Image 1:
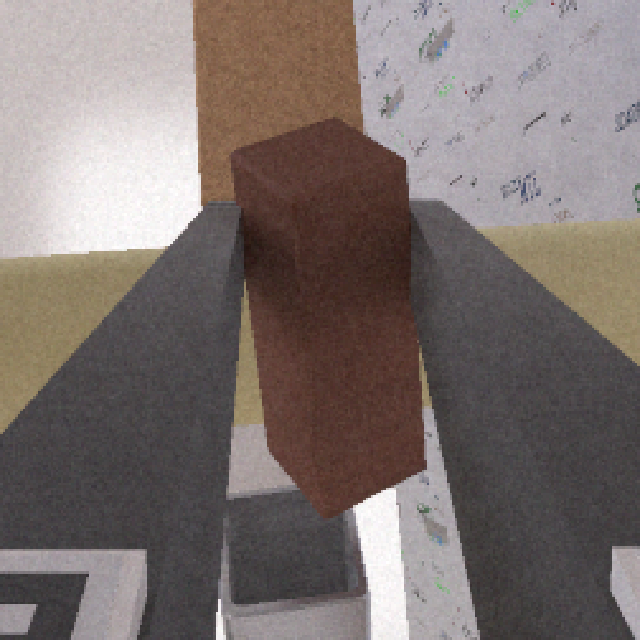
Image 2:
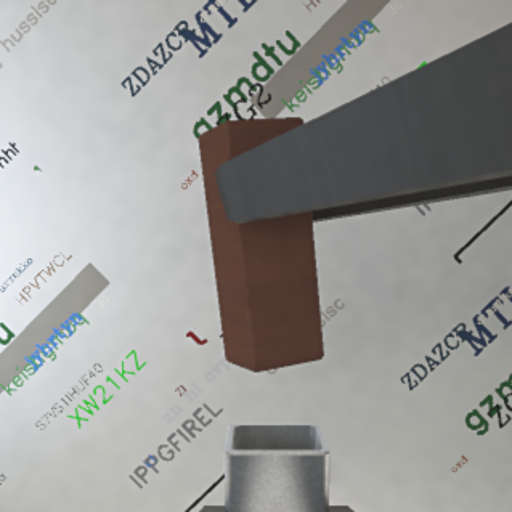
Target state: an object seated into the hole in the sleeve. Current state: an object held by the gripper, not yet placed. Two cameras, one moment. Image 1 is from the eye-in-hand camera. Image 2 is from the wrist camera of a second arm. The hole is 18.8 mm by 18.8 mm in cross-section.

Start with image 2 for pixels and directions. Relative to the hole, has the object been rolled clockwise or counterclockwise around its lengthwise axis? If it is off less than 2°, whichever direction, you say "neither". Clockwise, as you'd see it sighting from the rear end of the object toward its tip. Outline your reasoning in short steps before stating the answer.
Across its tip, its midline runs from (241,367) to (304,354)
Matched to the hole, that would run from (239,364) to (308,357)
So it's rolled about 24° counterclockwise
Answer: Counterclockwise
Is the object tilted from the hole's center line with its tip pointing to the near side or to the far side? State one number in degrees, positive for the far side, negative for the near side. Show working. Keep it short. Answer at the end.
Tip at (273,361)
50 mm back along its center line: (249,127)
If it were straight, that would be at (275,127)
The difference has a component of 1.0 px to the near side
At about 0.79 px/mm, that's 1.0 / 0.79 = 1.3 mm
Its rear end leans asin(1.3 / 50) = 1° that way, so its tip points to the far side
Answer: 1
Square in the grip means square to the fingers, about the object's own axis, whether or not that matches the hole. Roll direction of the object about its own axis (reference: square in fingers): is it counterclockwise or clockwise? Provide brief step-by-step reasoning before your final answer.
Across its tip, its midline runs from (241,367) to (304,354)
Square in the fingers, that would run from (239,364) to (308,357)
So it's rolled about 29° counterclockwise
Answer: Counterclockwise
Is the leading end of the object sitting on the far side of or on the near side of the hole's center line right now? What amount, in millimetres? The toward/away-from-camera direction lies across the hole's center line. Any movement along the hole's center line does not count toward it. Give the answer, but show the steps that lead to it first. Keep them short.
Image 2: tip at (273,361), hole at (276,437)
Image 1: tip at (345,461), hole at (288,542)
Let g be the gap along the axis, d the offset away from image 2's camera, and s the offset to the right in image 2
s ≈ -0.6 mm
In image 2 it looks 17.3 mm out along the axis: 0.96 g + 0.29 d = 17.3
In image 1 it looks 9.4 mm across the axis (right is positive): 1.0 d = 9.4
Solving: g = 15.2 mm, d = 9.4 mm
Answer: 9.4 mm to the far side
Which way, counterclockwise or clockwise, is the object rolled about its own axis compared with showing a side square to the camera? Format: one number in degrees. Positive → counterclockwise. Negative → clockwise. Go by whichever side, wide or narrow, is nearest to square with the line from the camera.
24
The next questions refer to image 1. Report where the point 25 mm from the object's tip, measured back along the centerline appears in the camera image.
(331,317)
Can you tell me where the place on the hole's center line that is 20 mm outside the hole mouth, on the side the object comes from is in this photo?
(279,447)
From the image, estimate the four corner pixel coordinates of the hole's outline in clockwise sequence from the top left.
(223,499), (340,484), (360,589), (230,607)
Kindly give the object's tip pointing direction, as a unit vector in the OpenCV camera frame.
[0.10, 0.93, 0.35]
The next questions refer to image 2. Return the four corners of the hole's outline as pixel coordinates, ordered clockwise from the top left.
(234,425), (315,425), (323,450), (231,450)
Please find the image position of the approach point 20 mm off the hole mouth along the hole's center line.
(276,346)
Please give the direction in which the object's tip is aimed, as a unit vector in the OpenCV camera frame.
[0.11, 0.96, 0.24]
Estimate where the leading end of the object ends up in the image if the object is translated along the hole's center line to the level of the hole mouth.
(273,425)
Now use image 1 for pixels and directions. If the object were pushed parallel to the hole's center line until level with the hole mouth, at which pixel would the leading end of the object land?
(349,532)
